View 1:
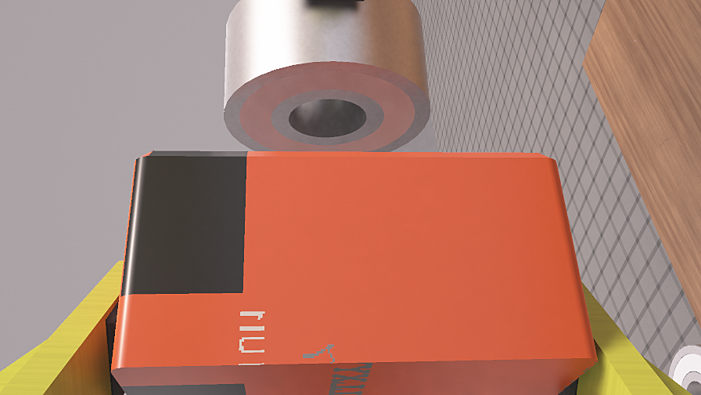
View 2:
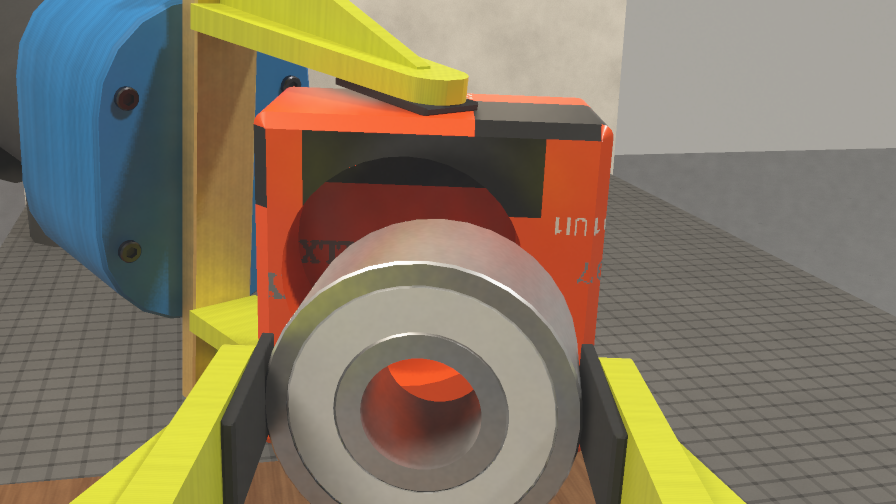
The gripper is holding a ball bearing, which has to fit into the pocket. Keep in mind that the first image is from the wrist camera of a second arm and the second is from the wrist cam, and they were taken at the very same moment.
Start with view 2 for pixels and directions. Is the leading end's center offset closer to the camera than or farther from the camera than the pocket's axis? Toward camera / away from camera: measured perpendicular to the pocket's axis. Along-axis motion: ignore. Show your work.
View 2: leading end at x=437, y=353, pocket at x=403, y=275
View 1: leading end at x=327, y=119, pocket at x=318, y=223
Let g be the gap along the axis, d the offset away from view 2's camera, and s the offset to the right in view 2
s ≈ 5.9 mm
In view 2 it looks 10.2 mm out along the axis: 0.33 g + 0.94 d - 0.05 s = 10.2
In view 1 it looks 19.6 mm out along the axis: 0.89 g - 0.01 d - 0.46 s = 19.6
Solving: g = 25.1 mm, d = 2.4 mm
=> Farther
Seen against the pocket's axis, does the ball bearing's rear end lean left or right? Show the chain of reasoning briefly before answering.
Leading end at x=437, y=353
10 mm back along its center line: x=429, y=383
If it were straight, that would be at x=436, y=384
The difference has a component of 7.9 px left
At about 7.75 px/mm, that's 7.9 / 7.75 = 1.0 mm
Its rear end leans asin(1.0 / 10) = 6° that way, so its leading end points right
=> Left
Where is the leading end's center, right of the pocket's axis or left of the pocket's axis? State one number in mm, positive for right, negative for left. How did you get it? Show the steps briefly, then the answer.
Leading end at x=437, y=353, pocket at x=403, y=275
Gap along the axis ≈ 25.1 mm
Pushed straight in, it lands at x=438, y=291
Its miss has a component of 35.9 px right
Scale that way ≈ 6.11 px/mm
Offset = 35.9 / 6.11 = 5.9 mm
=> +5.9
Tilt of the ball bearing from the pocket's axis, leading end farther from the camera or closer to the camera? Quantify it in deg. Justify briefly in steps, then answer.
Leading end at x=437, y=353
10 mm back along its center line: x=429, y=383
If it were straight, that would be at x=436, y=384
The difference has a component of 0.4 px closer to the camera
At about 7.07 px/mm, that's 0.4 / 7.07 = 0.1 mm
Its rear end leans asin(0.1 / 10) = 1° that way, so its leading end points farther from the camera
=> Farther, 1°
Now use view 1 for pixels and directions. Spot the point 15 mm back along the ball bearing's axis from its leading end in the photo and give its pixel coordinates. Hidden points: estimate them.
x=325, y=52
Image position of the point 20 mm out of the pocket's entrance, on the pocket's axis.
x=315, y=123
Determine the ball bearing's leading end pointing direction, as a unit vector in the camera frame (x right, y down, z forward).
[0.04, 0.92, -0.39]
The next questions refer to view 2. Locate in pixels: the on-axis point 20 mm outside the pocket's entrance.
x=397, y=321
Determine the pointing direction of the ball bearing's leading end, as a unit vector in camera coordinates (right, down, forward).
[0.10, -0.29, 0.95]
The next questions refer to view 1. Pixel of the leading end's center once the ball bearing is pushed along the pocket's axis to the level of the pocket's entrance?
x=331, y=239
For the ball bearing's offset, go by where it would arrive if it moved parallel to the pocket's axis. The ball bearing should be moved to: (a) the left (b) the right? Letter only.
a
